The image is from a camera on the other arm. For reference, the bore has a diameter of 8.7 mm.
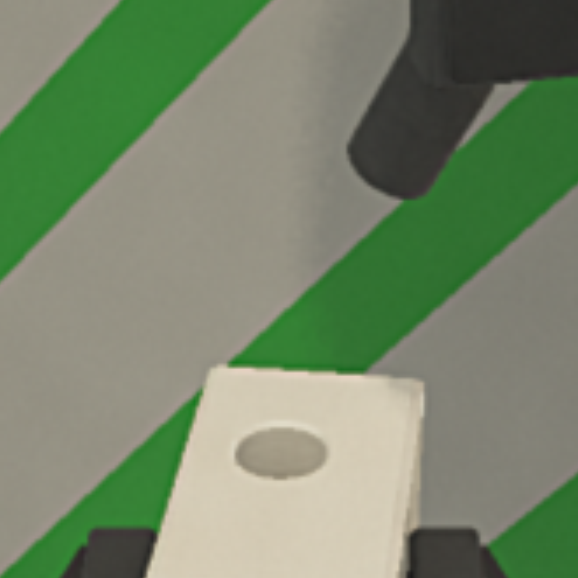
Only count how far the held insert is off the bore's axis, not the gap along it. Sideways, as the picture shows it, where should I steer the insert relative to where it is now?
Further left

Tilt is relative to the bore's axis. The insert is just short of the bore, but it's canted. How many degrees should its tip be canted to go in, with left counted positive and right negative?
-23°

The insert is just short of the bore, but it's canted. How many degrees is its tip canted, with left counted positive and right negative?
+23°

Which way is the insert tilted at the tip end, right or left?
Left

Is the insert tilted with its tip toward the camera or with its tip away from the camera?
It's tilted 17° with its tip away from the camera.

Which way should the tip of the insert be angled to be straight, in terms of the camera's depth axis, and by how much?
Toward the camera, 17°

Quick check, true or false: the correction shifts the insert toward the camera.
True

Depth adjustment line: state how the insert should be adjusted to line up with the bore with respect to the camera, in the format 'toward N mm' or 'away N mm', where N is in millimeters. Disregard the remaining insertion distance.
toward 2.9 mm

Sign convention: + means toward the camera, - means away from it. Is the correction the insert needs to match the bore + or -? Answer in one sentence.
The correction is +.
